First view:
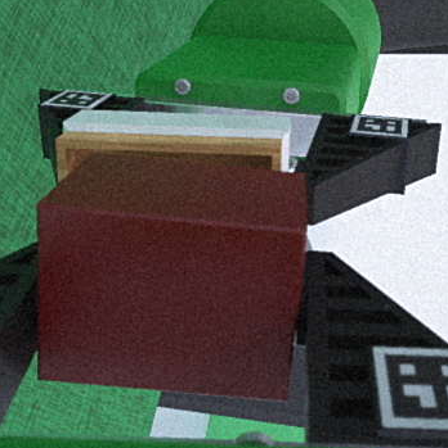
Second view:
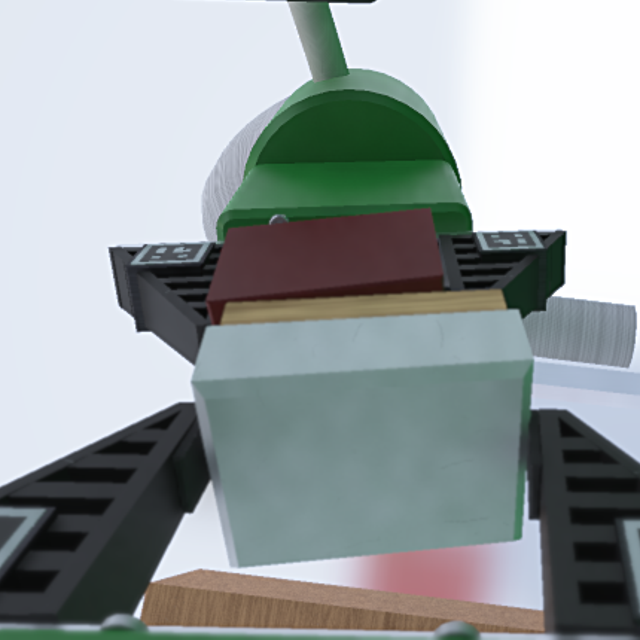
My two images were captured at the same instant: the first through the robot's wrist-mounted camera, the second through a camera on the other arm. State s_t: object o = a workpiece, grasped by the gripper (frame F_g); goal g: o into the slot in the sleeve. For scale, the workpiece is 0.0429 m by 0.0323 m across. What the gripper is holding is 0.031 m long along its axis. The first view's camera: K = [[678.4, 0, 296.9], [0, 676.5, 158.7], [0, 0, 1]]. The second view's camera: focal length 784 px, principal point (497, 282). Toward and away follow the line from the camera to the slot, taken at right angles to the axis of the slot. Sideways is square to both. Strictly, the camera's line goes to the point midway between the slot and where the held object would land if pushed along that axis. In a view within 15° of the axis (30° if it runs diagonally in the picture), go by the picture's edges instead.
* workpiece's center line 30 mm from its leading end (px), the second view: (341, 283)
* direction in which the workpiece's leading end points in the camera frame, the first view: [0.00, -0.28, 0.96]
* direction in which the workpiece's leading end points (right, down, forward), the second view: [0.15, 0.50, -0.85]
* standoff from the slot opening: 6.3 mm
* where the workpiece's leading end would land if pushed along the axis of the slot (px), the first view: (198, 224)
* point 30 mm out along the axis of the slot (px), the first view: (138, 287)
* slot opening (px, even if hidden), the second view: (372, 380)
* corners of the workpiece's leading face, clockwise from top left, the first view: (94, 154), (302, 174), (286, 311), (91, 293)
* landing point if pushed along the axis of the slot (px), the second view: (338, 381)
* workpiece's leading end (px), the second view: (339, 361)

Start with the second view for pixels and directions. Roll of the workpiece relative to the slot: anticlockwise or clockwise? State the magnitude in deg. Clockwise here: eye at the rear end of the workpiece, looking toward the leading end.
clockwise, 4°

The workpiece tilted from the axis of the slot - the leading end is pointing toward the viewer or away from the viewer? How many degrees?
toward, 1°
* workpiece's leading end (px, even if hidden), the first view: (194, 235)
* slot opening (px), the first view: (170, 225)
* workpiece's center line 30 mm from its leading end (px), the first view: (168, 306)
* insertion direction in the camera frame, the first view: [0.00, -0.27, 0.96]

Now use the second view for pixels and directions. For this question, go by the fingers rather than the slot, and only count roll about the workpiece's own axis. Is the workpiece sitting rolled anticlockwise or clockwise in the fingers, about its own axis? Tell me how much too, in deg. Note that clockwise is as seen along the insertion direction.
clockwise, 4°
